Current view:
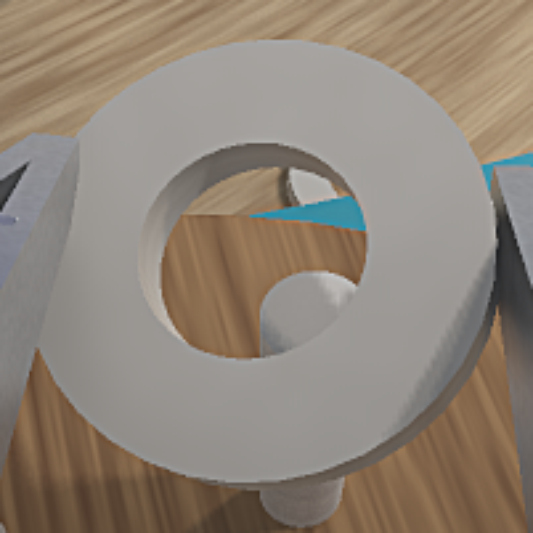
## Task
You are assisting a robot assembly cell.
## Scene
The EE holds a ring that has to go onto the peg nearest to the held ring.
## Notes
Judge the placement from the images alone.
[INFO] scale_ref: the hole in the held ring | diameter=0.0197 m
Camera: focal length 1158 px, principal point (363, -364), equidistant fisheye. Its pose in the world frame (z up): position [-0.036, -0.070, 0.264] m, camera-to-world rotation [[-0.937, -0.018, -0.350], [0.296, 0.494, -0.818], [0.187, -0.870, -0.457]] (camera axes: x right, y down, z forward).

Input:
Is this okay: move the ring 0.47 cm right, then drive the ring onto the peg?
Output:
No. Swing the ring's rear end 14 deg right and 12 deg away from the camera, pivoting on its leading end. Then make that move, and guide it straight on.

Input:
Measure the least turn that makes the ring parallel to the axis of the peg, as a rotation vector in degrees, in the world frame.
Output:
[7, -17, -1]

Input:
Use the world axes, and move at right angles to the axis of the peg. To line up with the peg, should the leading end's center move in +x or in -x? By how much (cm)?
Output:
0.49 cm -x

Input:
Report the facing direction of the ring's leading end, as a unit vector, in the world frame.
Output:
[-0.41, -0.12, -0.90]

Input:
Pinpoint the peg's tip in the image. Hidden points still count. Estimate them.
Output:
(316, 318)

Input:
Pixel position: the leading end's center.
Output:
(267, 268)

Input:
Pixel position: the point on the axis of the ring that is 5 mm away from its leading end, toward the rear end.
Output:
(252, 251)

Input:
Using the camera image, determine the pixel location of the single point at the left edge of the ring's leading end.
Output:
(54, 261)

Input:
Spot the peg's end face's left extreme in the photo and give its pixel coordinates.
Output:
(259, 315)

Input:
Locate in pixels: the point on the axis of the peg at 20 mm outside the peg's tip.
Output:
(326, 216)

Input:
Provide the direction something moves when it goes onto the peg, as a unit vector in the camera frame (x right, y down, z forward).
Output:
[-0.07, 0.87, 0.50]

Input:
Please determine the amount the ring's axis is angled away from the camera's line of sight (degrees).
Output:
22

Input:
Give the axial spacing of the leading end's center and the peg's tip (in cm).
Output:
1.30

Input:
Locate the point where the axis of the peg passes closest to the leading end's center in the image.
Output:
(322, 256)

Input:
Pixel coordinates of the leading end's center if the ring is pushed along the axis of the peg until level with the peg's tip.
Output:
(266, 329)

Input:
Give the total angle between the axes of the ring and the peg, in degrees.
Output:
19
